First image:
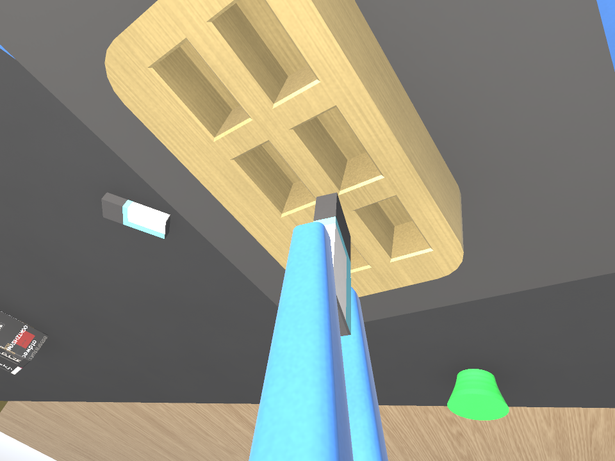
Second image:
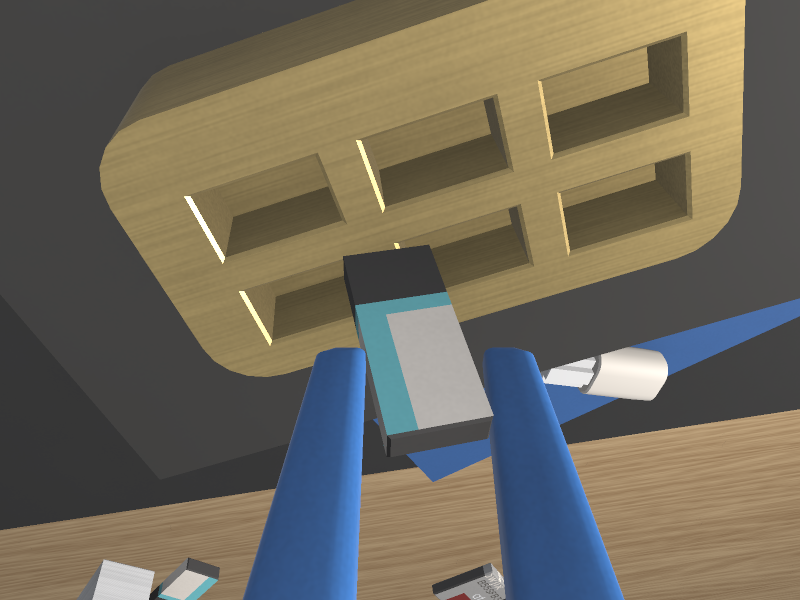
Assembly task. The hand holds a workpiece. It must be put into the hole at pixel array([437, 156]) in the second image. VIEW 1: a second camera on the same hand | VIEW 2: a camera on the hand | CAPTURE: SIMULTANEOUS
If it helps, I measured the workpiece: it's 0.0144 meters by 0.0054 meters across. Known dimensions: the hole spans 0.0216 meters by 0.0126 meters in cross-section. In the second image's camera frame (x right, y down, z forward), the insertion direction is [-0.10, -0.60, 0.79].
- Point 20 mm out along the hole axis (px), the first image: [253, 233]
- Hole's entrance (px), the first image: [275, 181]
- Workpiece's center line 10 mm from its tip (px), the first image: [332, 239]
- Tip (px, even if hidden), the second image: [385, 260]
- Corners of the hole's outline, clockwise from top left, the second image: [361, 142], [493, 98], [509, 169], [385, 208]
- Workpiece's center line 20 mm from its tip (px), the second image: [414, 353]
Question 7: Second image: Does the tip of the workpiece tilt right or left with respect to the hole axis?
Left
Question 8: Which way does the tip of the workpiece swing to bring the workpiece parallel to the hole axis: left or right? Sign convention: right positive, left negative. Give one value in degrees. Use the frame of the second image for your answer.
5
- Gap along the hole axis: 6.3 mm
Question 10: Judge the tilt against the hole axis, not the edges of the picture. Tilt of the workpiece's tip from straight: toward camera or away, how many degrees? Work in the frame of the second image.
Toward, 12°
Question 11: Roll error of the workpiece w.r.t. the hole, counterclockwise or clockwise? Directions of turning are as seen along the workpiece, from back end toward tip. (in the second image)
Clockwise
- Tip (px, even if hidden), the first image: [334, 216]
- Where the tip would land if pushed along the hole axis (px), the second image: [382, 240]
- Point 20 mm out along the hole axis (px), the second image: [457, 218]
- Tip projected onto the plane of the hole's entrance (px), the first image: [338, 200]
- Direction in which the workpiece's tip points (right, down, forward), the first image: [0.07, -0.57, 0.82]
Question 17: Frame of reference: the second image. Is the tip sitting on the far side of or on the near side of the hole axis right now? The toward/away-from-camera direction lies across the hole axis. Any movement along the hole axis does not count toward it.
Far side
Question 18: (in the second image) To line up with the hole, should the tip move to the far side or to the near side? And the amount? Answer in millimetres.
Near side, 13.2 mm
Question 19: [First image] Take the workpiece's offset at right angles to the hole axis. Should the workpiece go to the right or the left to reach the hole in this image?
The left
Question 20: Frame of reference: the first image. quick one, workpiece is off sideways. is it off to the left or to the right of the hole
to the right
